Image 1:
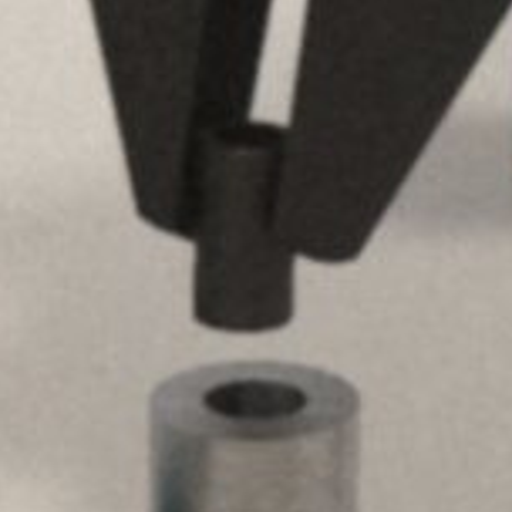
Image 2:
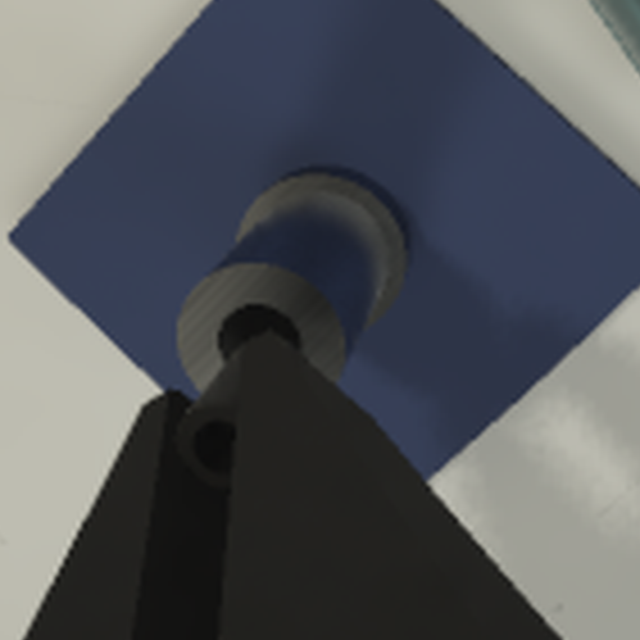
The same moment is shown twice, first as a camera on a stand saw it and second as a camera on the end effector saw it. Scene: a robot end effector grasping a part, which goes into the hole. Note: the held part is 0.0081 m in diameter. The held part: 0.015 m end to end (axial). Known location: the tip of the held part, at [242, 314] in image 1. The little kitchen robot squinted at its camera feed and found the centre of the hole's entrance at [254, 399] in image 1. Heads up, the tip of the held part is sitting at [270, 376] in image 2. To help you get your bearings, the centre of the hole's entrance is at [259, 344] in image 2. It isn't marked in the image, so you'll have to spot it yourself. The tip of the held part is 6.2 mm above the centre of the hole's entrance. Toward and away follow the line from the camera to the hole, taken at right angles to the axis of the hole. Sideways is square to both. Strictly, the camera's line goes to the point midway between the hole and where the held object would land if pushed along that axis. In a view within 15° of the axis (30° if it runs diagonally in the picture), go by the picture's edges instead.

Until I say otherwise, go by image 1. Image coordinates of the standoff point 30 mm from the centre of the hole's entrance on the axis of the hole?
[257, 35]
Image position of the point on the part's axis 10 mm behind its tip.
[246, 195]
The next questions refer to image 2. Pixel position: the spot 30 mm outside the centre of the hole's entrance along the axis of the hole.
[158, 485]
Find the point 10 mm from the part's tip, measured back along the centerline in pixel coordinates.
[240, 422]
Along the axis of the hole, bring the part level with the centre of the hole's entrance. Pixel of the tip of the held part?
[286, 352]
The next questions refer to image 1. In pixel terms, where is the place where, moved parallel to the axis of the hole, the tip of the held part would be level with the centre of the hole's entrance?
[242, 387]
